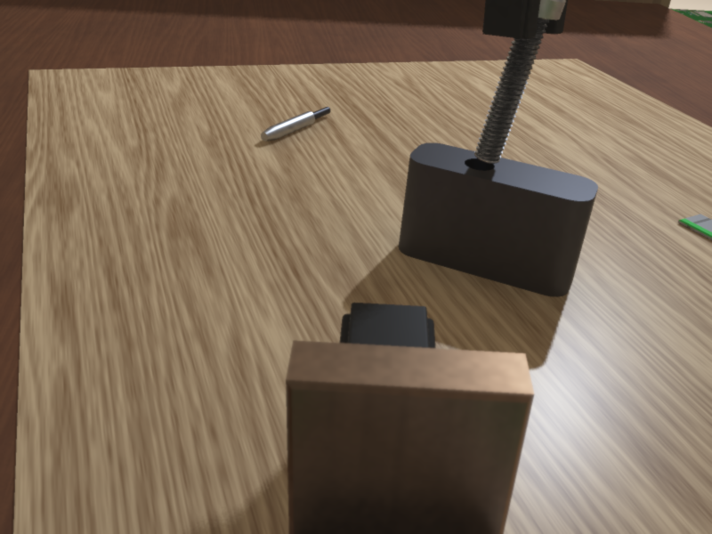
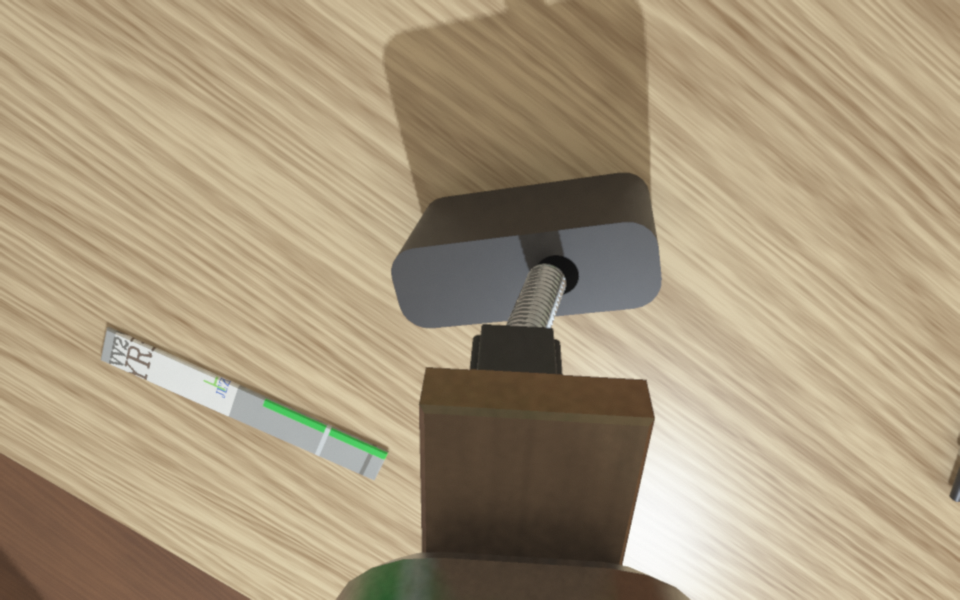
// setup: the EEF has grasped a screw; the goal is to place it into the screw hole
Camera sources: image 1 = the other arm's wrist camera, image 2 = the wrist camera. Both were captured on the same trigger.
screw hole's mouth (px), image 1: (479, 164)
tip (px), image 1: (486, 158)
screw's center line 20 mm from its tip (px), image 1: (504, 106)
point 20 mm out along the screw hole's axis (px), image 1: (488, 112)
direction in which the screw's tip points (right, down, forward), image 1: [-0.22, 0.83, 0.51]
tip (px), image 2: (546, 280)
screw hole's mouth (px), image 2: (556, 275)
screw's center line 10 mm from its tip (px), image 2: (538, 301)
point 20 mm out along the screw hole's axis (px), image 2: (551, 313)
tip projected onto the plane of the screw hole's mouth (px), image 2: (547, 274)
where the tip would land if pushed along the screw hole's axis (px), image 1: (485, 166)

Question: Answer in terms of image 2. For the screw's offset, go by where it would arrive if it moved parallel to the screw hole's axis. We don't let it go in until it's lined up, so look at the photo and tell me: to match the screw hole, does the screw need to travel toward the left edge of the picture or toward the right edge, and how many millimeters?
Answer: Toward the right edge, 2 mm

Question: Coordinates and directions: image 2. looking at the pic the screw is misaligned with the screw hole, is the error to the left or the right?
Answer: to the left

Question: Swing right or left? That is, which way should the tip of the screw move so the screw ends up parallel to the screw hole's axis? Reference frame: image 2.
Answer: left

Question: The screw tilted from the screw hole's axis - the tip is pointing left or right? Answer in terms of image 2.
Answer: right

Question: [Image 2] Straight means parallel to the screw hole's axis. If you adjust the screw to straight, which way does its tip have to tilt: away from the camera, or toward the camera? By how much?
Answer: Away from the camera, 5 degrees

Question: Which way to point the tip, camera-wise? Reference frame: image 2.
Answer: Away from the camera.

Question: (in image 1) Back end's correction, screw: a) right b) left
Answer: b

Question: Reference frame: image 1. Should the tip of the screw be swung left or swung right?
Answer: It should be swung right.
